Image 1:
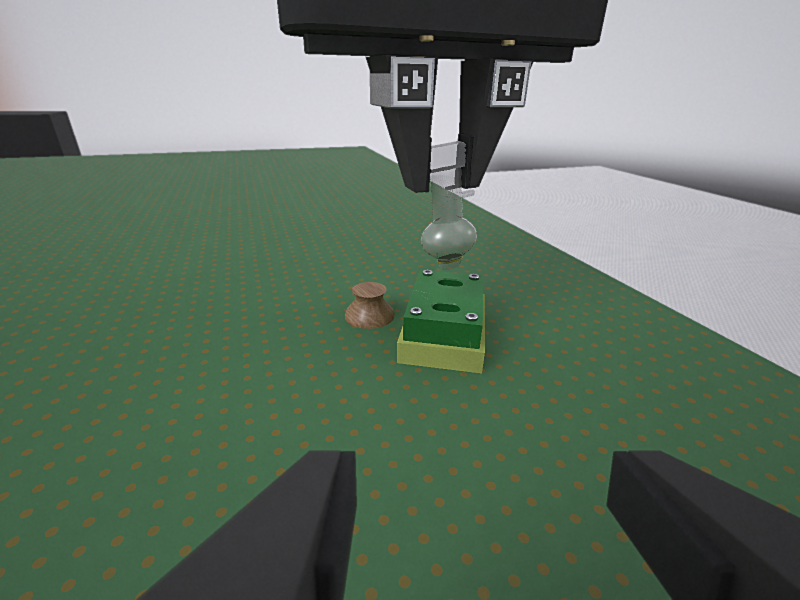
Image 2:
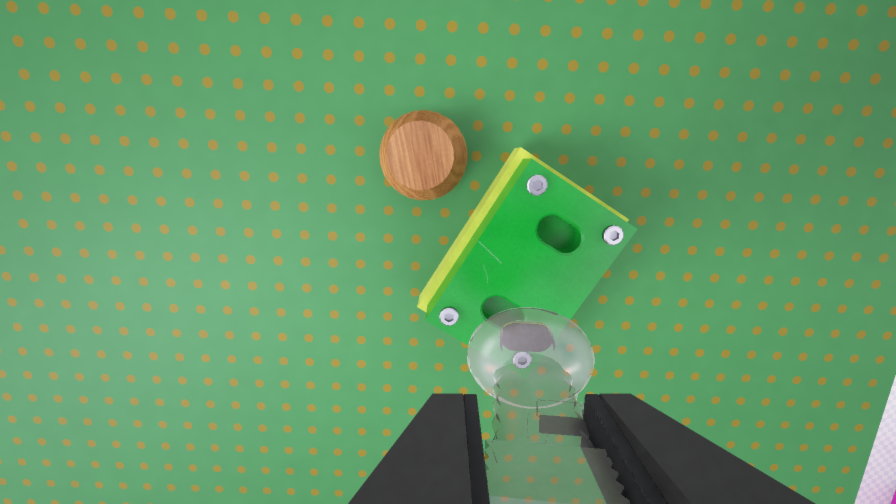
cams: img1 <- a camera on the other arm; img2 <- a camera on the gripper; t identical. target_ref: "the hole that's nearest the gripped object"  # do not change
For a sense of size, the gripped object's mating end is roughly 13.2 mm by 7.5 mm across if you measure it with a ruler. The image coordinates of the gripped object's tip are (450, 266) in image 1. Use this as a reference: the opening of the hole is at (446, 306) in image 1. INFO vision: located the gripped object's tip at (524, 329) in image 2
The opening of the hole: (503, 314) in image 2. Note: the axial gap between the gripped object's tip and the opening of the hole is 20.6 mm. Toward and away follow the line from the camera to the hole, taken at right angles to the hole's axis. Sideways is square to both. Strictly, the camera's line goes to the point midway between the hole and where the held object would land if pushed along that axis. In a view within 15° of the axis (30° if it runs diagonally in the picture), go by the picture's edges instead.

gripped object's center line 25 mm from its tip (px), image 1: (447, 219)
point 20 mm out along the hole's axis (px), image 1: (449, 271)
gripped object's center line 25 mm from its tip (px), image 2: (532, 378)
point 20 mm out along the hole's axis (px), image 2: (513, 342)
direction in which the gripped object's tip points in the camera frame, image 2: [0.12, -0.21, 0.97]
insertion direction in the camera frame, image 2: [0.00, -0.22, 0.97]
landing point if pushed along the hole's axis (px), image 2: (512, 302)
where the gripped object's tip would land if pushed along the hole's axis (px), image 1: (447, 302)
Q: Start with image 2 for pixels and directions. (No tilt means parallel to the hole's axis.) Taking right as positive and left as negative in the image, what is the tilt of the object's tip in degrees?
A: 6.4°
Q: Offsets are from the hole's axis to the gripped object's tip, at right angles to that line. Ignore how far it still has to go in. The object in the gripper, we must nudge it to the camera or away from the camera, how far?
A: Away from the camera, 2.6 mm.
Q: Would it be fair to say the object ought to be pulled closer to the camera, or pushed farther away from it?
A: pushed
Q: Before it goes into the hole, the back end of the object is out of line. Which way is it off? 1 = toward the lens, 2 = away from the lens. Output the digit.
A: 1
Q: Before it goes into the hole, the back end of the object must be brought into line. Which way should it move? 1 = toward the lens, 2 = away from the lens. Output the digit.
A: 2
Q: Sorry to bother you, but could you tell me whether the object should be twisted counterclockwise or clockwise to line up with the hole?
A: Clockwise
